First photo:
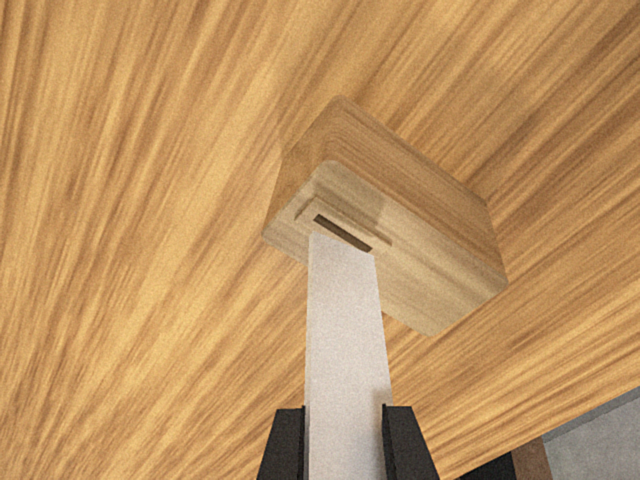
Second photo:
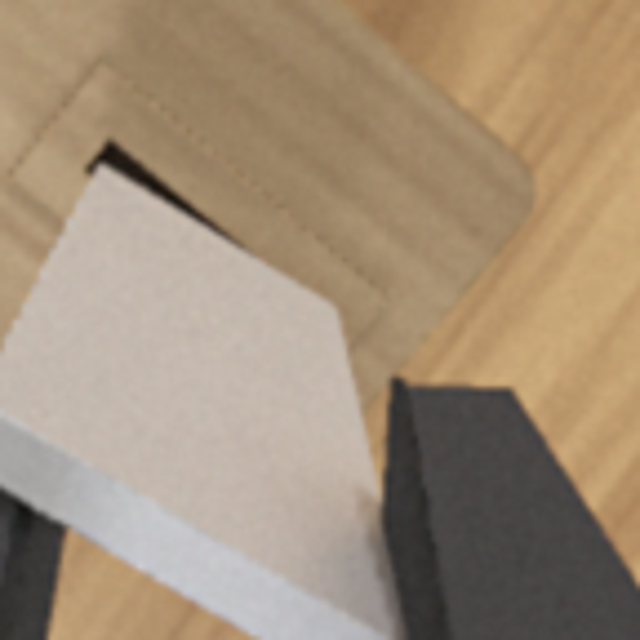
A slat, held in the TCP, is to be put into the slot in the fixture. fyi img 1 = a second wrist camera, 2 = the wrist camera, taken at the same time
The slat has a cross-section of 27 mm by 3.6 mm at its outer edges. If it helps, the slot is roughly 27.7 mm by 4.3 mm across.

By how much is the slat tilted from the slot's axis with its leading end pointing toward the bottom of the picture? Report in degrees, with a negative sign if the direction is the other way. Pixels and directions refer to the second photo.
-2
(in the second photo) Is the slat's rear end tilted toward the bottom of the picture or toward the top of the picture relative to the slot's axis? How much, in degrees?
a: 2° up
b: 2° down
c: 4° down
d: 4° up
b
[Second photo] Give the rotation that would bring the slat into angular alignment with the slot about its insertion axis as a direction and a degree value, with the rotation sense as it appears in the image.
clockwise 8 deg
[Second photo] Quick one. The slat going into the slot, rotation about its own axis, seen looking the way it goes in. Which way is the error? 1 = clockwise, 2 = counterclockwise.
2
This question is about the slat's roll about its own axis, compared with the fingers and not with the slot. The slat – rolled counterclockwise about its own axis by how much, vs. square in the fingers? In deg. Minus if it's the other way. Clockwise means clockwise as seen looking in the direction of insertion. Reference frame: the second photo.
-30
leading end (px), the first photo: (341,246)
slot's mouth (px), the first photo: (343,234)
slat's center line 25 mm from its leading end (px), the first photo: (344,291)
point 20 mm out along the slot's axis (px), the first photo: (340,268)
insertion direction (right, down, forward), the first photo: [0.09, -0.64, 0.76]
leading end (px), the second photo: (209,251)
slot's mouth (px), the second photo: (202,240)
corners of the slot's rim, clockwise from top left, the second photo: (109,137), (318,308), (291,340), (82,170)
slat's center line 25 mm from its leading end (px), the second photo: (205,297)
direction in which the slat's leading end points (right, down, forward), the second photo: [0.03, -0.27, 0.96]
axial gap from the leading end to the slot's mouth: 7.6 mm
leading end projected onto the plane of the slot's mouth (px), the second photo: (203,241)
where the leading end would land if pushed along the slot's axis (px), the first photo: (343,234)
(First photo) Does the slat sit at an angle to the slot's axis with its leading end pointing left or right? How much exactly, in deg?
5° left
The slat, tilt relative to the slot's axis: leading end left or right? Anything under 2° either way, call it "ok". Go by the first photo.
left
